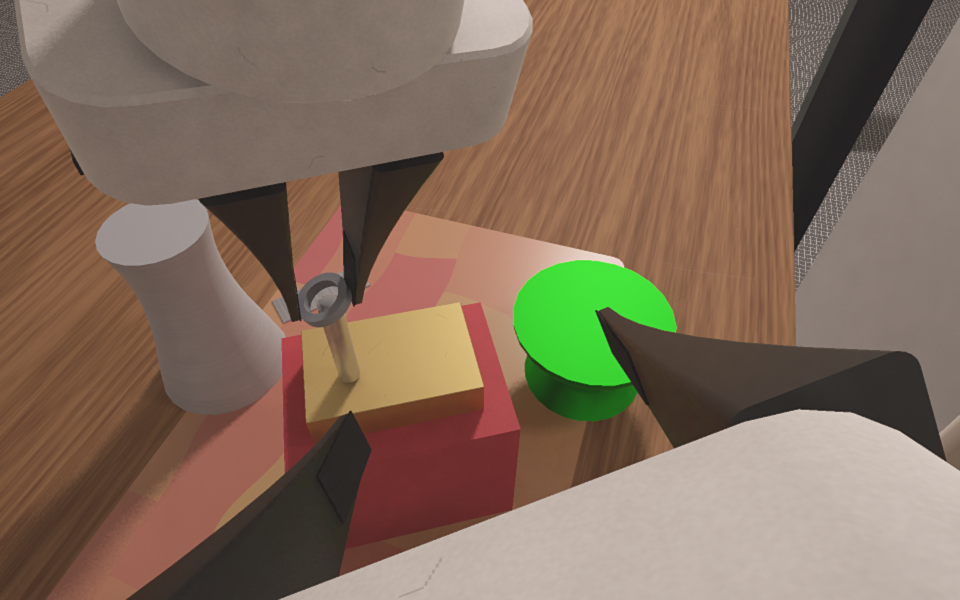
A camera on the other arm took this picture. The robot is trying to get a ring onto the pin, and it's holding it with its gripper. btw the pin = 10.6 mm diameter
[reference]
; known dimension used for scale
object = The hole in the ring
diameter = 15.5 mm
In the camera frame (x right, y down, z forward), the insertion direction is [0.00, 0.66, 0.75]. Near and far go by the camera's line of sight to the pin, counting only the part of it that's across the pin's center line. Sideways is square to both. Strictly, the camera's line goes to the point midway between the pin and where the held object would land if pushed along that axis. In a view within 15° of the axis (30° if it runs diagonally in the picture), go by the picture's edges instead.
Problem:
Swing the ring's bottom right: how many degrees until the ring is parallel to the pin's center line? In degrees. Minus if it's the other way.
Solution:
-20
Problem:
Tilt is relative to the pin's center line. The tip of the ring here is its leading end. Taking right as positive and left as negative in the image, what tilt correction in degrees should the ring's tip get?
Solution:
-20°
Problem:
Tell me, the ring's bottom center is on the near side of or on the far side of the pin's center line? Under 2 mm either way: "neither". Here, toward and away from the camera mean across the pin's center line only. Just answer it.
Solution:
Near side
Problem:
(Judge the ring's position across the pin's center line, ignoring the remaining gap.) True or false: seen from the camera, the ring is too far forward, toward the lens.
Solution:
True
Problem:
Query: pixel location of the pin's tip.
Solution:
(328, 301)
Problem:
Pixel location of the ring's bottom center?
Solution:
(327, 302)
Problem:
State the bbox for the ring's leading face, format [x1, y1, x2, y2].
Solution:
[302, 278, 352, 327]
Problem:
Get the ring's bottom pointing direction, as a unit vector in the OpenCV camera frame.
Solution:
[0.31, 0.50, 0.81]
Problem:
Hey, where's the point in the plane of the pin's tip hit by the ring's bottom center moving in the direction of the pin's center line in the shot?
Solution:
(329, 310)
